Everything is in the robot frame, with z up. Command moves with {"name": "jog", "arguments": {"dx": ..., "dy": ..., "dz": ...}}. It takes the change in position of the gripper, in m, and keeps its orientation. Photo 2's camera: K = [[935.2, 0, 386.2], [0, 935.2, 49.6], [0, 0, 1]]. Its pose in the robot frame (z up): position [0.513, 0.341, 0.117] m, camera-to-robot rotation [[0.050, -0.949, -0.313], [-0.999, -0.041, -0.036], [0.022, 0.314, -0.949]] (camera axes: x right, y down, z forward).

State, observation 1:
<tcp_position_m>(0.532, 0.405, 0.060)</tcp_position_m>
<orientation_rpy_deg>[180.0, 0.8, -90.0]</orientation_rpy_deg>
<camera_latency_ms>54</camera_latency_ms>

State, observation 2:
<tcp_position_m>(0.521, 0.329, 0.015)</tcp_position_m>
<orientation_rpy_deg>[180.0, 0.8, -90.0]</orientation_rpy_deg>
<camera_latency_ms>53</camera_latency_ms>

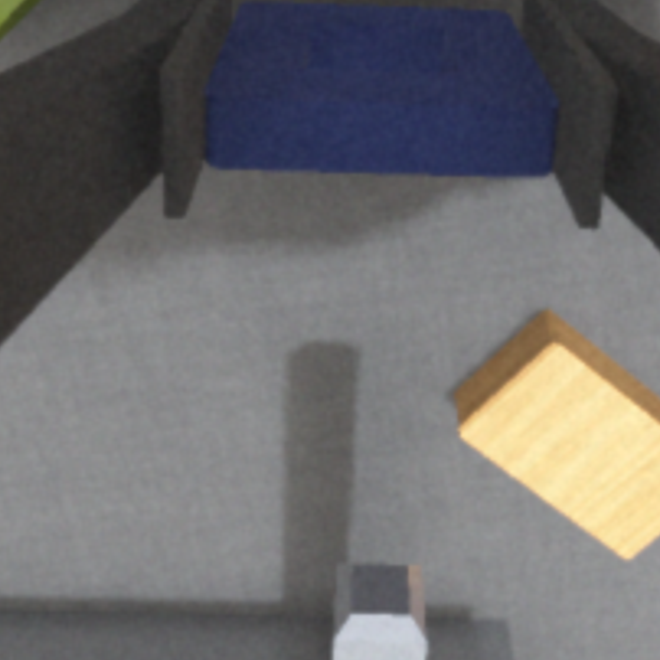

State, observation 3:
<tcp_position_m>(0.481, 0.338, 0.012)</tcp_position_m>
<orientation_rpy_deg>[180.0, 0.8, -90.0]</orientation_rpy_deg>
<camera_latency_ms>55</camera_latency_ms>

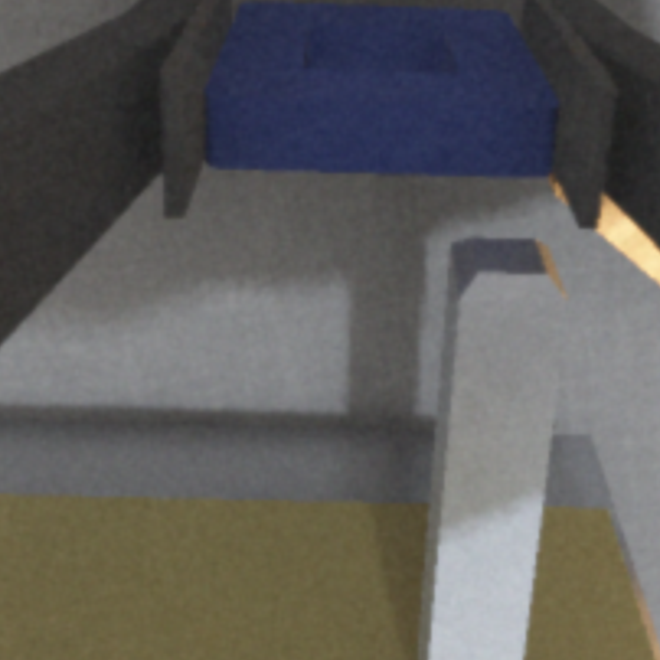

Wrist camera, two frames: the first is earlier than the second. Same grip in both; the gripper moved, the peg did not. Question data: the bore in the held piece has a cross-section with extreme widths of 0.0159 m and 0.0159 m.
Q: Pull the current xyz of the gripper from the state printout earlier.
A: (0.481, 0.338, 0.012)
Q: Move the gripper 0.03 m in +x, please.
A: {"name": "jog", "arguments": {"dx": 0.030, "dy": 0.000, "dz": 0.000}}
